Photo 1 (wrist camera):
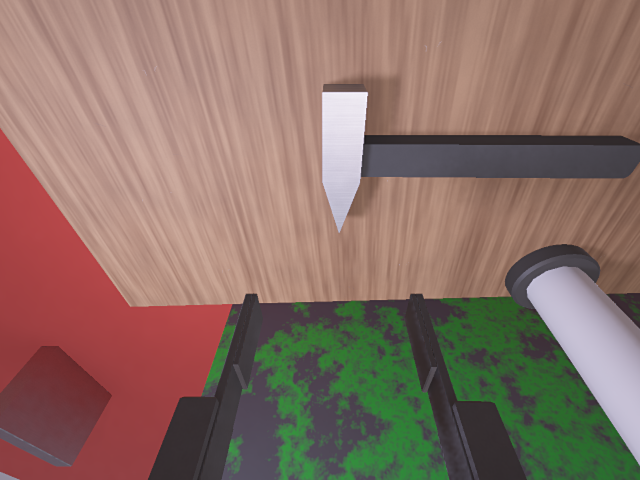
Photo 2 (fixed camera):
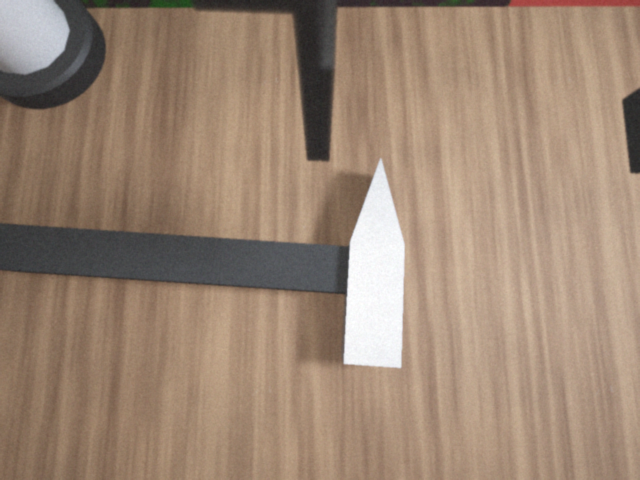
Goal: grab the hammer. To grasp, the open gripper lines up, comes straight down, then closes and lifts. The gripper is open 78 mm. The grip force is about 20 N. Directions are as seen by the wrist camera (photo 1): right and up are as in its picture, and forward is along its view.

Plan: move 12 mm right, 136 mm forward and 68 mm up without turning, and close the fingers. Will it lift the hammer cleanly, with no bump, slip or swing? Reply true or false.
false

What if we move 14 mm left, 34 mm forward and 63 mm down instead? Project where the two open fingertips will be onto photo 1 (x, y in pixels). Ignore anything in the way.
(249, 389) and (368, 391)

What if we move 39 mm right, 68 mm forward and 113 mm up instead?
(329, 139) and (432, 137)
